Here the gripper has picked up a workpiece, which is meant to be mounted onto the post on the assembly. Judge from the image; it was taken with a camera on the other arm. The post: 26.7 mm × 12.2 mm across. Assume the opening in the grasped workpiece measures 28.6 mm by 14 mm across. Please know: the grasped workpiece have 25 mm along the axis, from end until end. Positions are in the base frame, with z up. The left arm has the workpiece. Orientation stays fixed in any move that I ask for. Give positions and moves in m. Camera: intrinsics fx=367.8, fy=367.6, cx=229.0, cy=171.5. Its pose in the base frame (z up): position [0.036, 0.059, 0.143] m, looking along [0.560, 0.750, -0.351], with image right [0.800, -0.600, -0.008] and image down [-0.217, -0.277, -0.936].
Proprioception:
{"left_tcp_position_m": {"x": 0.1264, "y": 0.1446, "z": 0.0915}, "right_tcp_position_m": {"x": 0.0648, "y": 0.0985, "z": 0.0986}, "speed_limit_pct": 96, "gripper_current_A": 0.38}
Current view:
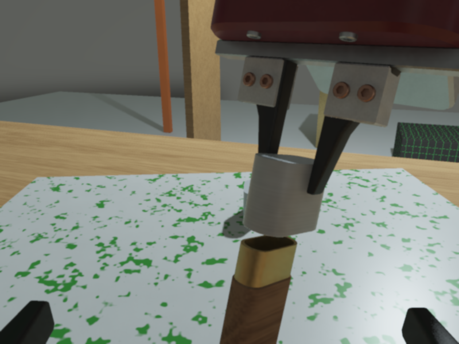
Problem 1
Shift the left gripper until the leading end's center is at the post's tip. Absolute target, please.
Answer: {"x": 0.1242, "y": 0.1475, "z": 0.0839}
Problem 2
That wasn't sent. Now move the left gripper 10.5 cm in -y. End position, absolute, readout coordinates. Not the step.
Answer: {"x": 0.1264, "y": 0.0396, "z": 0.0915}
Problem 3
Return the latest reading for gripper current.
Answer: 0.38 A
